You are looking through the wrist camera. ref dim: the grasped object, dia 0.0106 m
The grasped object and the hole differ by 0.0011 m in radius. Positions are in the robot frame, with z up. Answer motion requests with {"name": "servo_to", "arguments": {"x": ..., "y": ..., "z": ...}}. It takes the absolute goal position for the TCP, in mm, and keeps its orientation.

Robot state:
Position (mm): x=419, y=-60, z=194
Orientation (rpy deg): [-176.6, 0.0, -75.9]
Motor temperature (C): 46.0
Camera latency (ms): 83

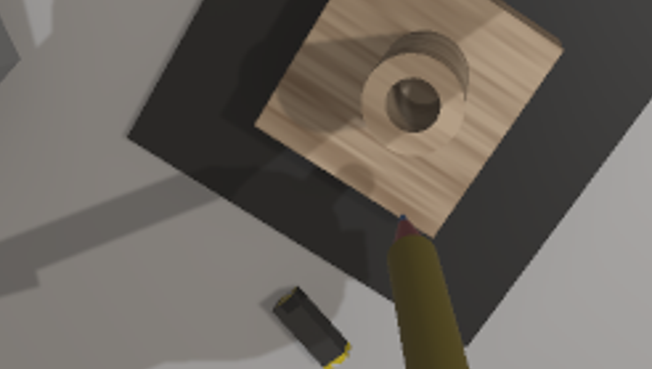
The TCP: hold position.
{"name": "servo_to", "arguments": {"x": 419, "y": -60, "z": 194}}
